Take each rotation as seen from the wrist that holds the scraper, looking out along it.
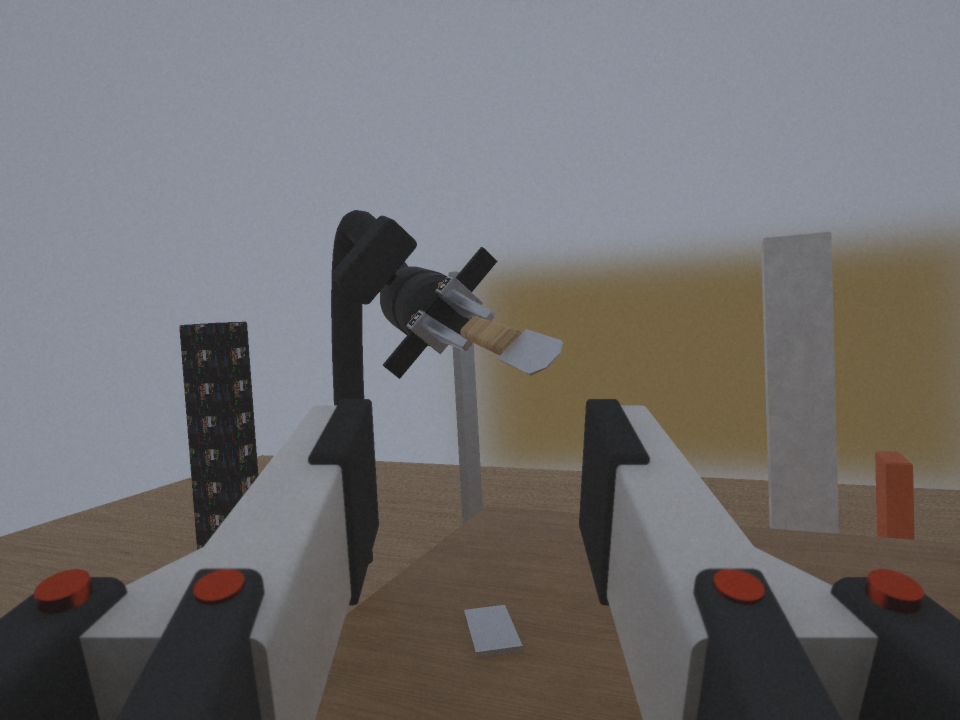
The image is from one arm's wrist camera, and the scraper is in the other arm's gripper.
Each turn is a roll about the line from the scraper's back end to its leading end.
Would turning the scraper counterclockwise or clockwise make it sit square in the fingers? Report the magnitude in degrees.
clockwise, 6°
